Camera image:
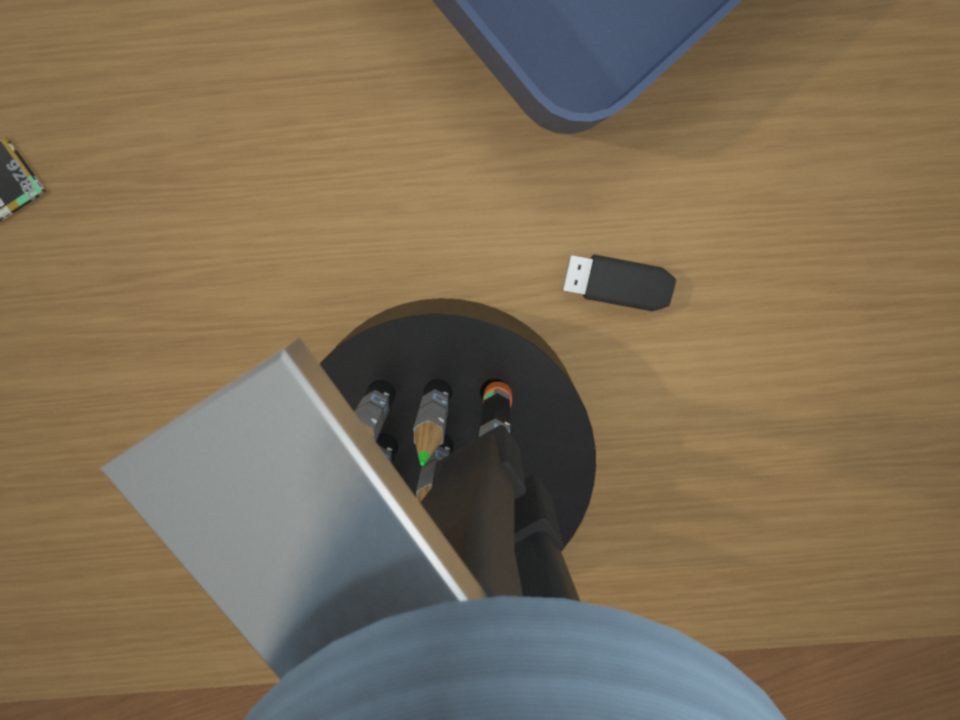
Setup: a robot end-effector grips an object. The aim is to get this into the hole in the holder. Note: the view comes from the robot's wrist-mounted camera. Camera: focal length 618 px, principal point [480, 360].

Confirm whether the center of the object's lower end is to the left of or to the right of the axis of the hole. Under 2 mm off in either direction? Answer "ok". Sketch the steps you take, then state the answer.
Leading end at [498, 394], hole at [494, 392]
Gap along the axis ≈ 1.3 mm
Pushed straight in, it lands at [497, 393]
Its miss has a component of 3.6 px to the right
Scale that way ≈ 2.71 px/mm
Offset = 3.6 / 2.71 = 1.3 mm
So: ok
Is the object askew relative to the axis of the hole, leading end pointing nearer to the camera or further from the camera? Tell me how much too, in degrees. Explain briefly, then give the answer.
Leading end at [498, 394]
30 mm back along its center line: [496, 419]
If it were straight, that would be at [500, 423]
The difference has a component of 4.3 px nearer to the camera
At about 2.94 px/mm, that's 4.3 / 2.94 = 1.5 mm
Its tail end leans asin(1.5 / 30) = 3° that way, so its leading end points further from the camera
So: 3° further
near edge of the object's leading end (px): [497, 383]
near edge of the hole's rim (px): [493, 378]
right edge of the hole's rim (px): [508, 390]
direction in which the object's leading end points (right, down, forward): [0.05, -0.21, 0.98]
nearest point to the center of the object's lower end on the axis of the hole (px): [494, 393]
